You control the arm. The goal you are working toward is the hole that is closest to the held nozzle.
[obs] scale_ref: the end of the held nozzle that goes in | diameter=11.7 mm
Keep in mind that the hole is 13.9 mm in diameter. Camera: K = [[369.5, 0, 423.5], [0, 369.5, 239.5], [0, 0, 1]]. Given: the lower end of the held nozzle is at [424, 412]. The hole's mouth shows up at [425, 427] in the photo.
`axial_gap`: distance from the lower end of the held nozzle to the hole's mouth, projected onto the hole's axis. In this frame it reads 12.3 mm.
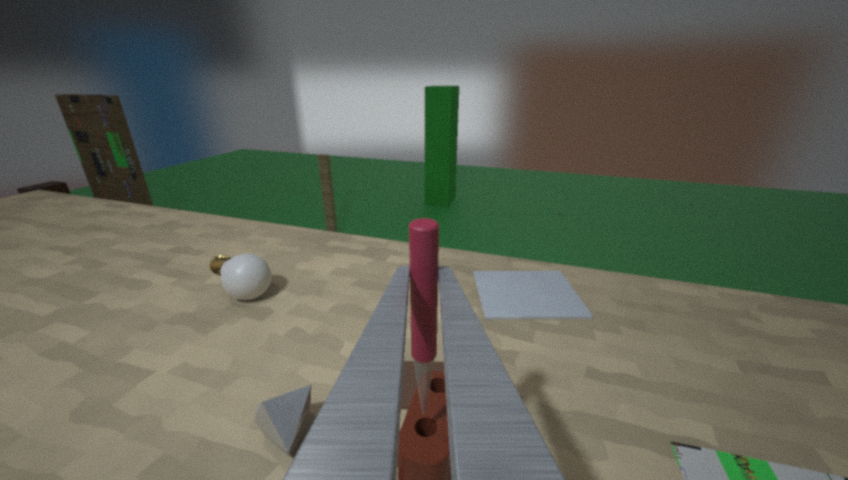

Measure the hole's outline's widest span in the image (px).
23 px
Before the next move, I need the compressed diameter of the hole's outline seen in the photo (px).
20 px
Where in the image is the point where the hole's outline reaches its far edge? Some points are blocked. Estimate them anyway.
[425, 417]
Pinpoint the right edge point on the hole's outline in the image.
[437, 427]
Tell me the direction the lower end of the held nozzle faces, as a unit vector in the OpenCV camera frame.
[0.00, 0.91, 0.41]
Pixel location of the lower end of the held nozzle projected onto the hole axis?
[425, 412]
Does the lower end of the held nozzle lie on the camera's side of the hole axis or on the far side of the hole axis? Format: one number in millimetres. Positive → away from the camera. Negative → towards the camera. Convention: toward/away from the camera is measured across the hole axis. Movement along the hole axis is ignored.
-0.4
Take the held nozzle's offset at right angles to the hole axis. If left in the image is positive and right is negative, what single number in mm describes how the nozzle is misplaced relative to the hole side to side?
+1.1 mm
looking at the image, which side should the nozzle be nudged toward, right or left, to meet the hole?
right
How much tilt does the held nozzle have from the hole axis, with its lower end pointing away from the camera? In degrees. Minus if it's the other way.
0.0
